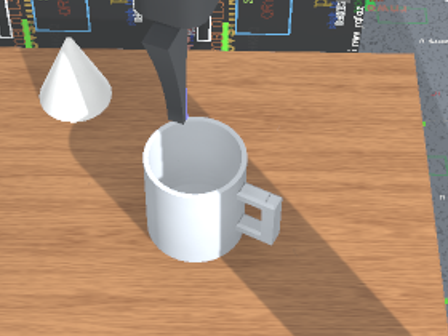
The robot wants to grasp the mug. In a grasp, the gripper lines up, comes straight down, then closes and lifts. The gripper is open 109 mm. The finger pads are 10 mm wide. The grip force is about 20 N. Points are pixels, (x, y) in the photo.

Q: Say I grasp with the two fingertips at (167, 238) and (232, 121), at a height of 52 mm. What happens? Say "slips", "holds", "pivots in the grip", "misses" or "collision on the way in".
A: holds
